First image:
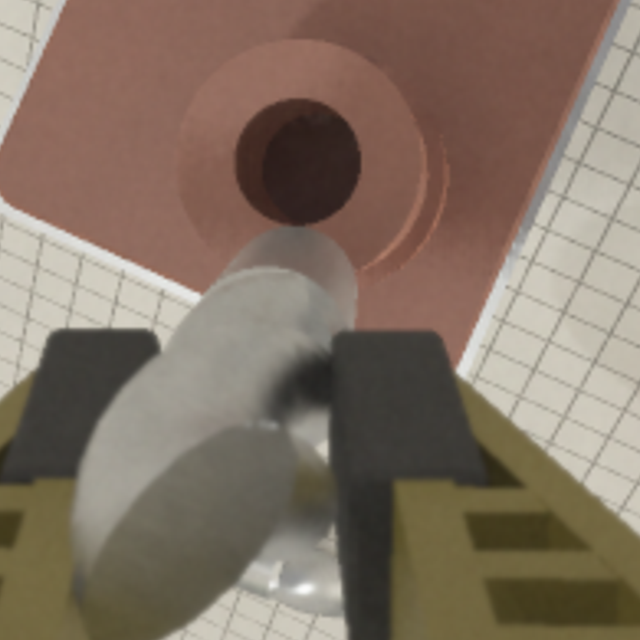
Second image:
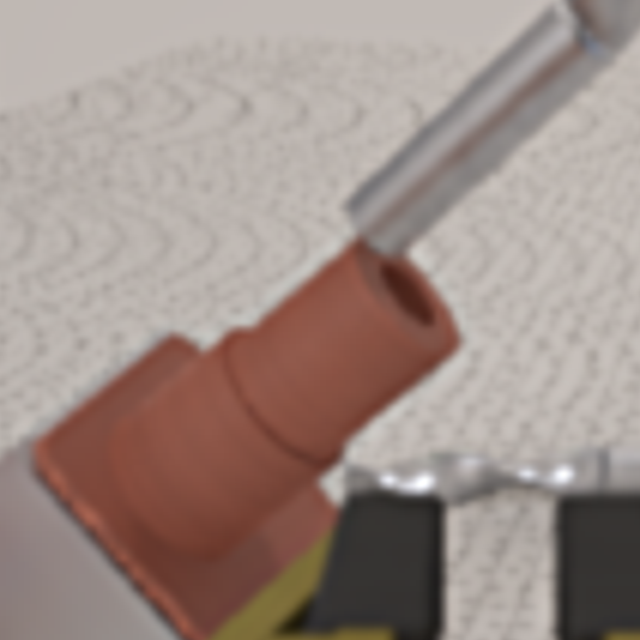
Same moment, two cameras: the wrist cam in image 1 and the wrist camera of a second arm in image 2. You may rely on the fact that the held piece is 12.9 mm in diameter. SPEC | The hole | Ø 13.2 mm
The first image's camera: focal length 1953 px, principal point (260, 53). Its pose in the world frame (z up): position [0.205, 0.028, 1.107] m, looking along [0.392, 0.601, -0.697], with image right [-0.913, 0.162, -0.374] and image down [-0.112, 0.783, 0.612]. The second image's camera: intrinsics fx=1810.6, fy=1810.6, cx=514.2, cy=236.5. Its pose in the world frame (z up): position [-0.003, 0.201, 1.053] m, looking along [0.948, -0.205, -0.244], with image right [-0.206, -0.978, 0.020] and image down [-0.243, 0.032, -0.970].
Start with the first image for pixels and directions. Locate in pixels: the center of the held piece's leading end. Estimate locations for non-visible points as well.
(292, 289)
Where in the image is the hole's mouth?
(297, 161)
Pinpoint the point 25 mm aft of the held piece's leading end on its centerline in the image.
(281, 317)
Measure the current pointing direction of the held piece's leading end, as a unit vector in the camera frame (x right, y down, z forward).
[0.06, 0.02, 1.00]
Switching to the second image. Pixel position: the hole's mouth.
(408, 294)
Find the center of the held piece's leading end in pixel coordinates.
(370, 231)
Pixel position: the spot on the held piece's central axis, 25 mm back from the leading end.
(478, 130)
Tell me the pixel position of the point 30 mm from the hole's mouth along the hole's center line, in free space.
(544, 180)
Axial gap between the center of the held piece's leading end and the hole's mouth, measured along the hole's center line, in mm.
4 mm
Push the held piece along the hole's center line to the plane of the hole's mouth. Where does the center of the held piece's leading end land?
(352, 247)
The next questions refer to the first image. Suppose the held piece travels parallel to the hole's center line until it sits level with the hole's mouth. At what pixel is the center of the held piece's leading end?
(296, 288)
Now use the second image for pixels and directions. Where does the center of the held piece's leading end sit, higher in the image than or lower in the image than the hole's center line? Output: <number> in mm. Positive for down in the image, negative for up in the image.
-12
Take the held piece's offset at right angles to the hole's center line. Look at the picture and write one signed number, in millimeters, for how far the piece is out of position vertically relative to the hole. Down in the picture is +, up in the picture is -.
-12 mm
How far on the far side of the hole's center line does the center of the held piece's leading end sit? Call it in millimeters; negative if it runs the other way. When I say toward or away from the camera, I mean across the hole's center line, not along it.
-6
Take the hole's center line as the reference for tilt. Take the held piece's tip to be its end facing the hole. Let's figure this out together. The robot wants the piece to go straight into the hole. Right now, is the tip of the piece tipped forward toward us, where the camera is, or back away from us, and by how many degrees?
Back away from us, 4.2 degrees.
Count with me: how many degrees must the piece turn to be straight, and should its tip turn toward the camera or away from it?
4.2 degrees, toward the camera.
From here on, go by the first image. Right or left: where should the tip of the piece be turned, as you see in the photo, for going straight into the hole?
right
